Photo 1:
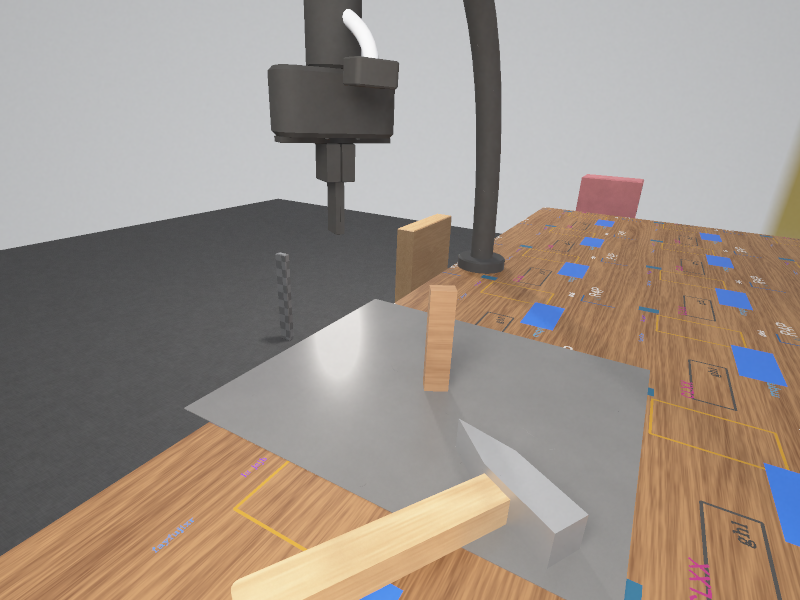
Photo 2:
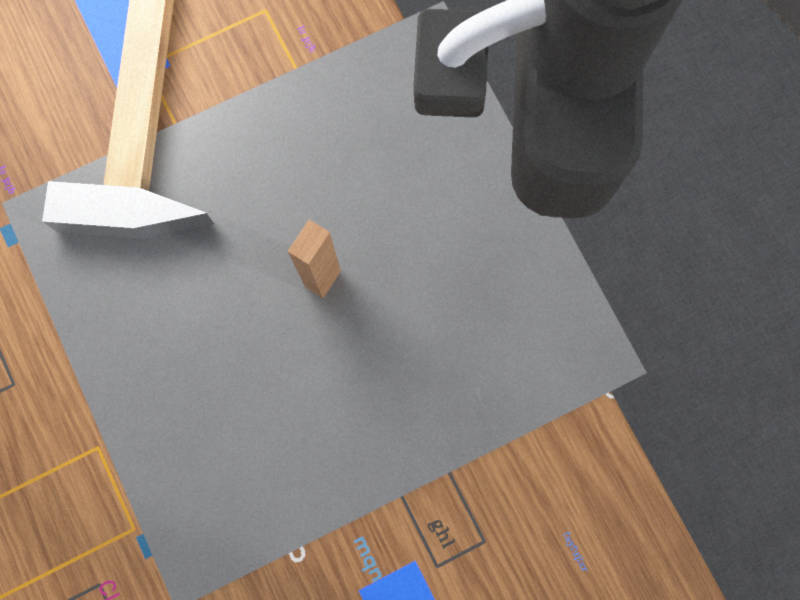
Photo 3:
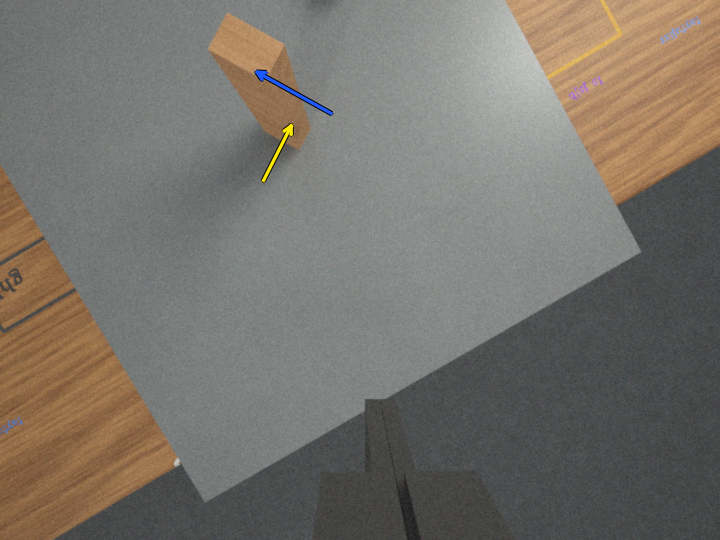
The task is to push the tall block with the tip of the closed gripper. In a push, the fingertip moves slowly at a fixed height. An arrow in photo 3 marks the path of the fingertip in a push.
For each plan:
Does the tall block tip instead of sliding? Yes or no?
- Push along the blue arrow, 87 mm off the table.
Yes
